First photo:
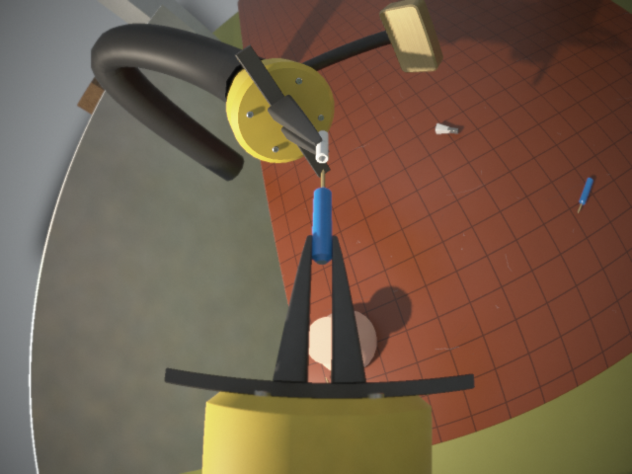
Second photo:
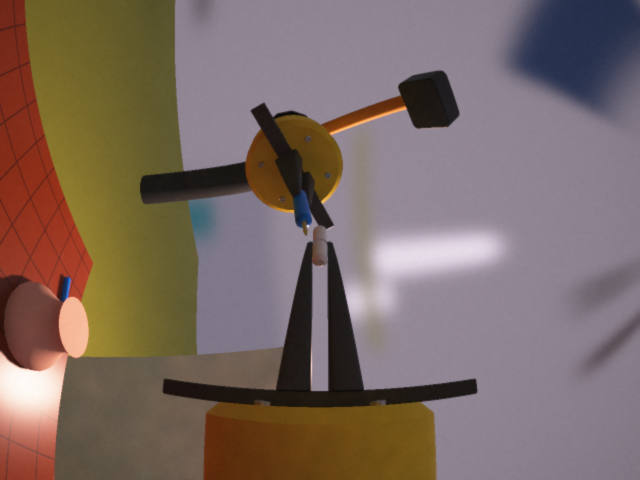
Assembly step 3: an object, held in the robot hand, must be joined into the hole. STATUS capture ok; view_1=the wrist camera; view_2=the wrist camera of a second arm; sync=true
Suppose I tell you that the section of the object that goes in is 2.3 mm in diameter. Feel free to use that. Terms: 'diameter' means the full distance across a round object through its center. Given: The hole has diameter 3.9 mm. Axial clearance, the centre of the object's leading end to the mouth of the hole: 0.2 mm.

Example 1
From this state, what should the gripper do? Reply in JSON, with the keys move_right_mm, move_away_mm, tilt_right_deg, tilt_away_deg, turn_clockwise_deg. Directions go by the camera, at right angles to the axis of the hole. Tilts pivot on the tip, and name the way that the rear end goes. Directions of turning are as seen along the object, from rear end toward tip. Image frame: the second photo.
{"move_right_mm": 6.2, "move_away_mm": -2.9, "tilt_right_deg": 7, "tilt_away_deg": -4, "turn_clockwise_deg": 0}
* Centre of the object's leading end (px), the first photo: [323, 169]
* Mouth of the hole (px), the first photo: [322, 158]
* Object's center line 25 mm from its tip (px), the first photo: [322, 208]
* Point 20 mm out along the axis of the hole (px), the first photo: [321, 184]
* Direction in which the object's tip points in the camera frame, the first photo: [0.02, -0.86, 0.51]
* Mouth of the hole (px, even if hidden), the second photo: [319, 231]
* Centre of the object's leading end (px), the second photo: [306, 235]
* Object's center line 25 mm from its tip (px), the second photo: [302, 213]
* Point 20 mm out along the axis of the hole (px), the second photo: [319, 210]
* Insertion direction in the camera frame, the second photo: [0.00, 0.55, -0.84]
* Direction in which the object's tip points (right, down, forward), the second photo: [0.13, 0.49, -0.86]
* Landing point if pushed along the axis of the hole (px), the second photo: [306, 235]
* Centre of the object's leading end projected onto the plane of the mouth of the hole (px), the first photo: [323, 169]
